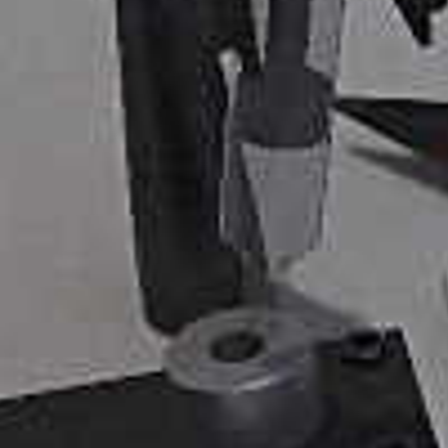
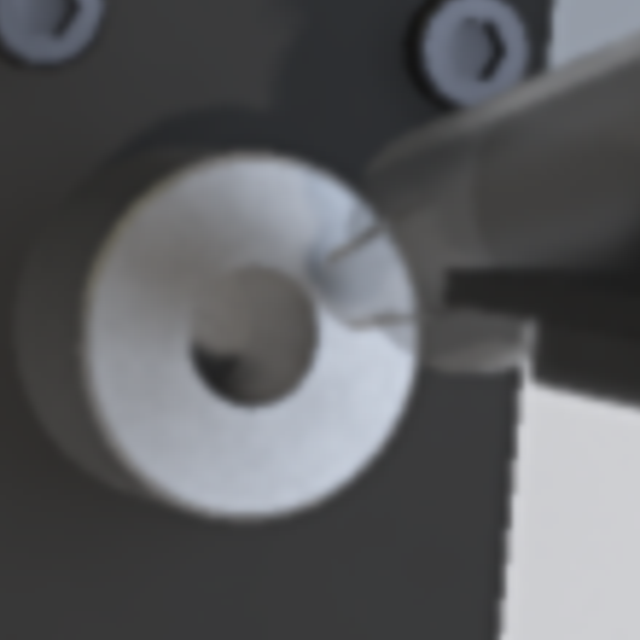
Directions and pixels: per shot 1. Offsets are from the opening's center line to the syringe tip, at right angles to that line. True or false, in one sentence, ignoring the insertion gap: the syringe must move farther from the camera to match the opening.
True, it must move farther from the camera.
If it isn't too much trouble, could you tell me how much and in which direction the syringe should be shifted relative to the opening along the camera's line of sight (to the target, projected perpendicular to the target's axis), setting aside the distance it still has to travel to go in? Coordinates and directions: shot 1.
3.6 mm away from the camera
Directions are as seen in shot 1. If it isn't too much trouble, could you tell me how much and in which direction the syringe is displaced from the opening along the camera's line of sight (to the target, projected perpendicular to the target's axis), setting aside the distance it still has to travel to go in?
3.6 mm toward the camera
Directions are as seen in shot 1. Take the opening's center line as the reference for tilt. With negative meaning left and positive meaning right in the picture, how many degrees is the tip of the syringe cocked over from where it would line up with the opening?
-12°
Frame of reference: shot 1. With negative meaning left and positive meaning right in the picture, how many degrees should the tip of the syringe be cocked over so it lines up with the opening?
12°
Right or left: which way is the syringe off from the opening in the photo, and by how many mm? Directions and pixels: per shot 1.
Right, 3.1 mm
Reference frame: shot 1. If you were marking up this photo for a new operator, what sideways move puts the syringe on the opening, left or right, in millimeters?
Left, 3.1 mm
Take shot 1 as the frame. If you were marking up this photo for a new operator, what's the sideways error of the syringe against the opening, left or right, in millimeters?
Right, 3.1 mm
